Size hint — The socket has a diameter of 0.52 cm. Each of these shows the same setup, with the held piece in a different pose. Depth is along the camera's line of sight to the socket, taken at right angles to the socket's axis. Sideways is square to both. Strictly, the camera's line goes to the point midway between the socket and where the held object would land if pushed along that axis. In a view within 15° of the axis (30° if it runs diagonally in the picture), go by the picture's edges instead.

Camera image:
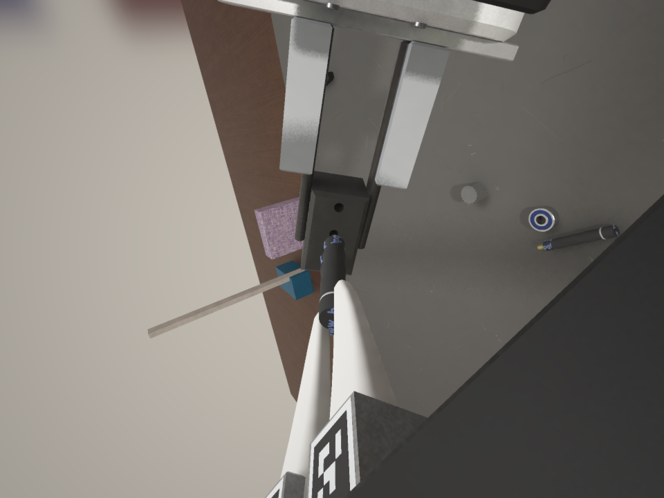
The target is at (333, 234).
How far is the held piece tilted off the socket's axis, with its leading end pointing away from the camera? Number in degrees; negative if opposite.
3.2
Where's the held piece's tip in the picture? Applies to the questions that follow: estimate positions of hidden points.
(334, 238)
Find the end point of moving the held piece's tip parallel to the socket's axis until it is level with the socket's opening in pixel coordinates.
(333, 227)

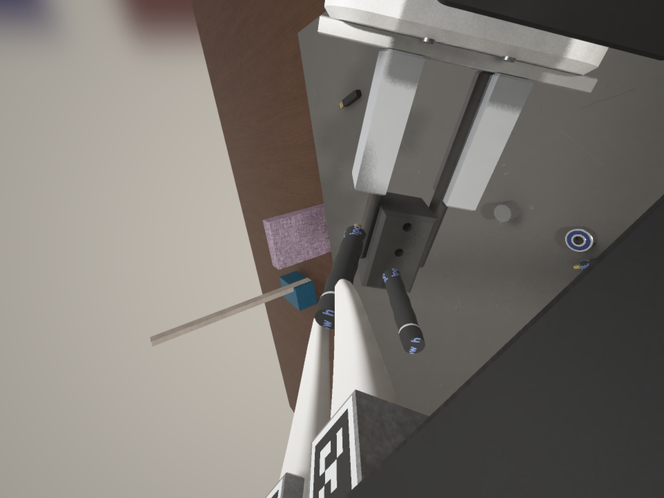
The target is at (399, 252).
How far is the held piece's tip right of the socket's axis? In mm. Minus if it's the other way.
-15.9
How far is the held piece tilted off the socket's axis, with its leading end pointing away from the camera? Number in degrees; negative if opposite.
-1.0
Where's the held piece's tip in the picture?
(358, 226)
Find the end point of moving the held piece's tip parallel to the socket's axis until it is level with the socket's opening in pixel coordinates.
(355, 217)

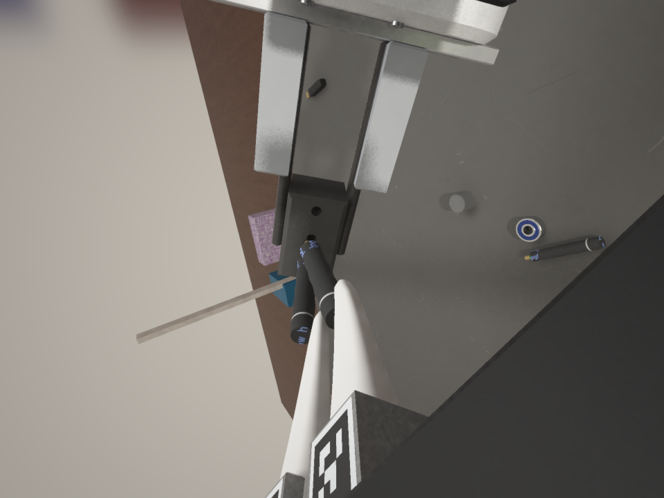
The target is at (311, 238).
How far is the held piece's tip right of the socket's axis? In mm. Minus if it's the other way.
-1.7
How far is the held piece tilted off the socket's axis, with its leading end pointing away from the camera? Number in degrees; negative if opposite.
5.0
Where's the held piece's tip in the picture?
(307, 244)
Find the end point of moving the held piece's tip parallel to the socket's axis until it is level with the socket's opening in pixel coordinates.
(308, 237)

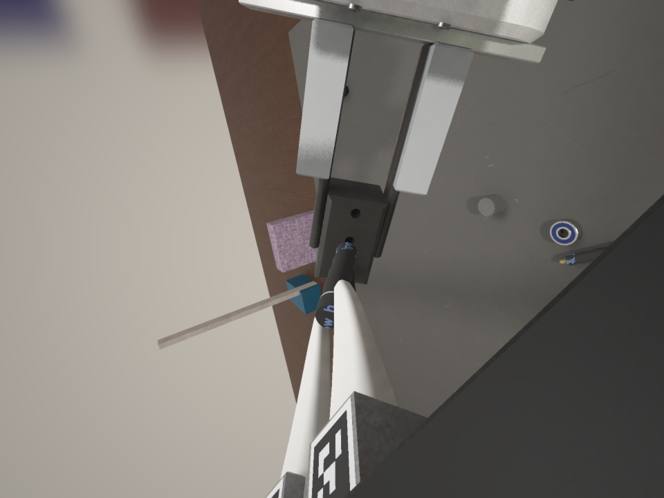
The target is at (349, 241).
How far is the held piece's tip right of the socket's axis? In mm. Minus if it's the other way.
-1.0
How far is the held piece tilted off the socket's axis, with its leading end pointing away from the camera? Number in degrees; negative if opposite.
5.6
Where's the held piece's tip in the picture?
(348, 245)
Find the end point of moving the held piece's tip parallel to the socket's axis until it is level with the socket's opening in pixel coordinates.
(347, 240)

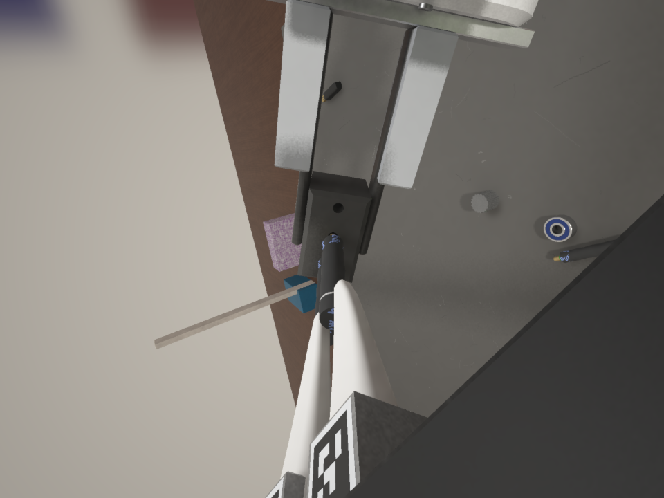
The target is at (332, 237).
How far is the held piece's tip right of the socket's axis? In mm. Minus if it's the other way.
0.0
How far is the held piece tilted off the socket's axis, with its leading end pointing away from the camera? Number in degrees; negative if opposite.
0.0
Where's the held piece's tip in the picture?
(332, 237)
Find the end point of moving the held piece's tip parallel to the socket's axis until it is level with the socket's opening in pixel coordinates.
(332, 237)

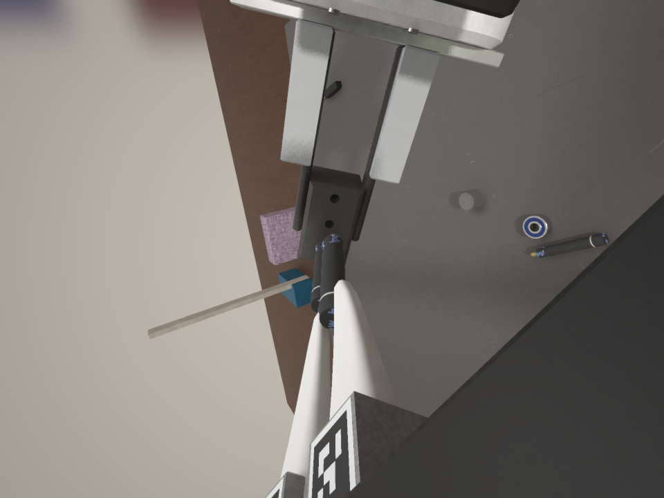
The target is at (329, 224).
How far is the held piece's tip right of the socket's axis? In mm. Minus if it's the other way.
2.0
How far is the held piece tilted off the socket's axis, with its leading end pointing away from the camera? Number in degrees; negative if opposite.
0.6
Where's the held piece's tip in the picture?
(332, 237)
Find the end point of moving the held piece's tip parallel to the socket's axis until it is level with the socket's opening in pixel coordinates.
(332, 218)

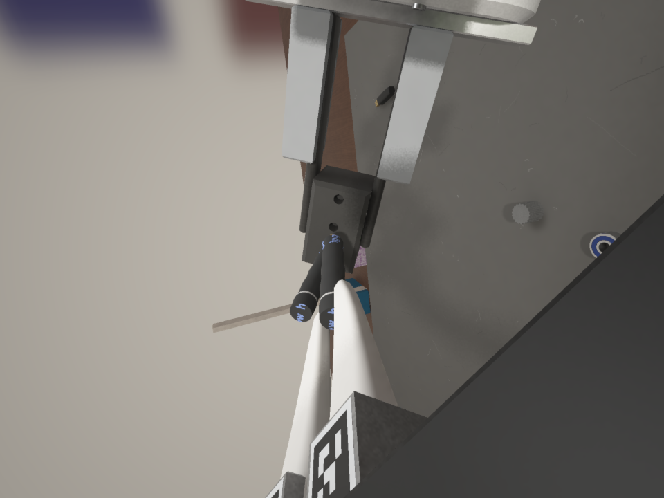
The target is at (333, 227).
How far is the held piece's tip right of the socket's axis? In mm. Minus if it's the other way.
2.1
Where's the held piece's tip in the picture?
(332, 237)
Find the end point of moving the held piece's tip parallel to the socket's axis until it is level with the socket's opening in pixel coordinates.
(336, 229)

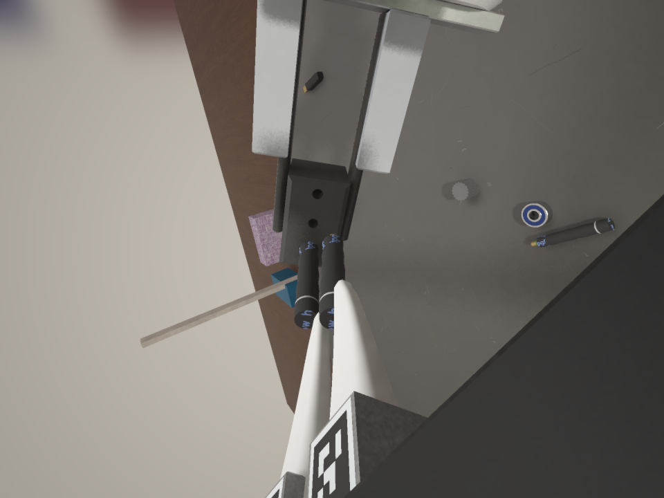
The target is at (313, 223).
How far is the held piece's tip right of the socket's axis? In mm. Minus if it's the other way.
9.6
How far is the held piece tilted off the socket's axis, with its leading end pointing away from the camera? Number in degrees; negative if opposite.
1.1
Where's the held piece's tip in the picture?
(332, 237)
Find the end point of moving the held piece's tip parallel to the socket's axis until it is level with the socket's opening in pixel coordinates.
(332, 233)
